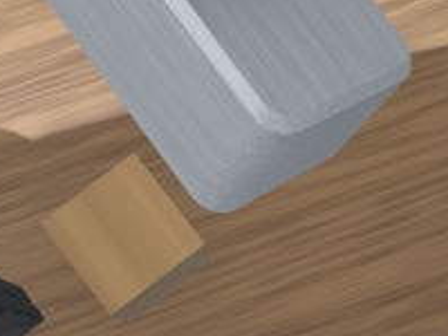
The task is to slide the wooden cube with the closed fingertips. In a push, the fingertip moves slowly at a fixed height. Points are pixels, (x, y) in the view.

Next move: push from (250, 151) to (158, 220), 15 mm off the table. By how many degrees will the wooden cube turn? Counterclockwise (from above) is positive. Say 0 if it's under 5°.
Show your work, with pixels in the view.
In the view, it goes mostly left.
The center of mass is at (131, 244).
The push's line passes through the center of mass.
Pushing left, through the center of mass, slides it with almost no turn.
Answer: 0
